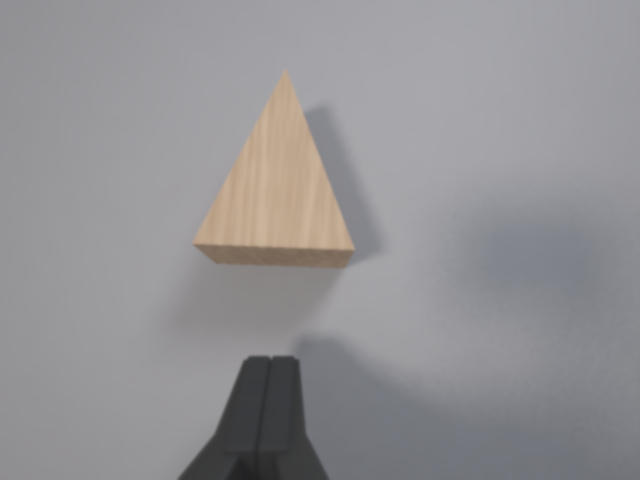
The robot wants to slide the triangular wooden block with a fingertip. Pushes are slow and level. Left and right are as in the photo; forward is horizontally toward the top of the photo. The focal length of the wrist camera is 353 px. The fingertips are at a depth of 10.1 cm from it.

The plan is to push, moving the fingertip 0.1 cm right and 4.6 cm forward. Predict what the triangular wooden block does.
It slides along with almost no turn.
